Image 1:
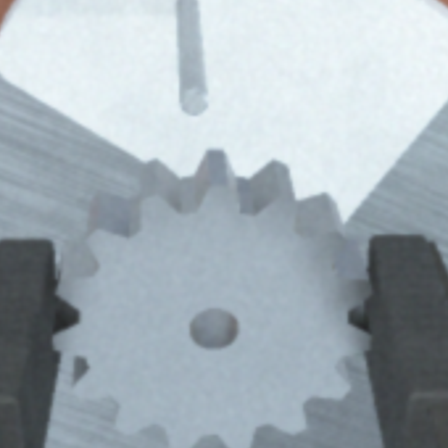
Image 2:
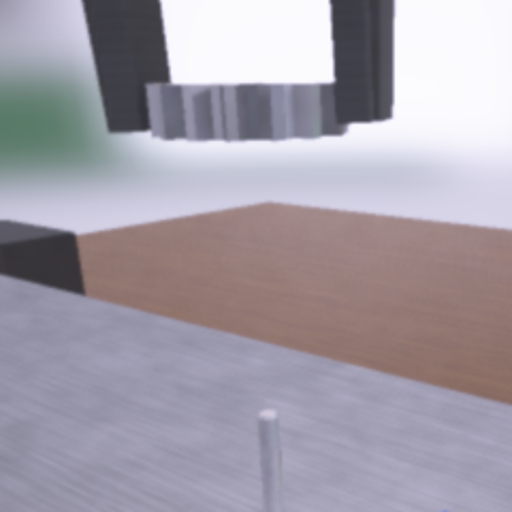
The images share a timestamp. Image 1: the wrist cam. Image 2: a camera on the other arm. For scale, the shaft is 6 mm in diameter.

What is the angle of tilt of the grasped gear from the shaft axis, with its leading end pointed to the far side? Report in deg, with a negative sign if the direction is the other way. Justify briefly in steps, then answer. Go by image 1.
Leading end at (210, 286)
10 mm back along its center line: (213, 323)
If it were straight, that would be at (213, 323)
The difference has a component of 0.0 px to the near side
At about 5.79 px/mm, that's 0.0 / 5.79 = 0.0 mm
Its tail end leans asin(0.0 / 10) = 0° that way
Answer: 0
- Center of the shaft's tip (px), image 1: (194, 103)
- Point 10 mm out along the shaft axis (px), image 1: (195, 123)
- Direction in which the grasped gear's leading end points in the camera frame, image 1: [-0.04, -0.49, 0.87]
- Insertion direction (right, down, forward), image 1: [-0.04, -0.49, 0.87]
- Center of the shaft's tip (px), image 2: (267, 413)
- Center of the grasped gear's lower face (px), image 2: (251, 134)
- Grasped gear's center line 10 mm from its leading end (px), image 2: (248, 89)
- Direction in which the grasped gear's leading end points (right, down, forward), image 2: [0.01, 0.92, 0.40]
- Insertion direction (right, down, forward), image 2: [0.01, 0.92, 0.40]
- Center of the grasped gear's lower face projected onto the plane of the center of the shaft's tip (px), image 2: (269, 412)
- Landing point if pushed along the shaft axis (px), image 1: (196, 100)
